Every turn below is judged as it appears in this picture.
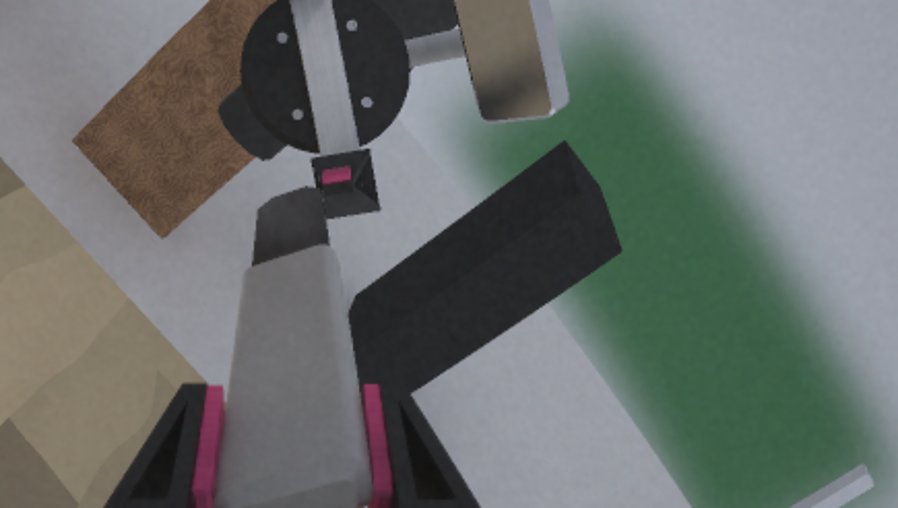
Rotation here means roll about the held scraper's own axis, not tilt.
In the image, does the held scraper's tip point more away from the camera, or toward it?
Away

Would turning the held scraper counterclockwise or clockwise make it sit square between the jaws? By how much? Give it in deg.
Clockwise, 18°
